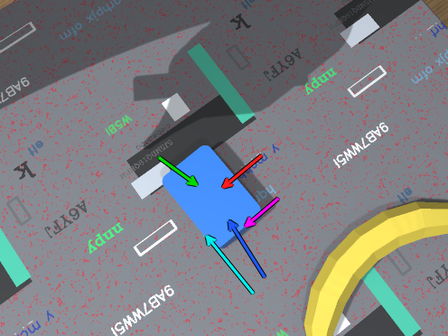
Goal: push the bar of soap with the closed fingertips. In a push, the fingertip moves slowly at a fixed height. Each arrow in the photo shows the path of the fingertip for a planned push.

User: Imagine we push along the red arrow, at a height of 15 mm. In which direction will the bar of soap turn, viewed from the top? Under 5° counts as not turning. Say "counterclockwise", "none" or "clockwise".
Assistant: none
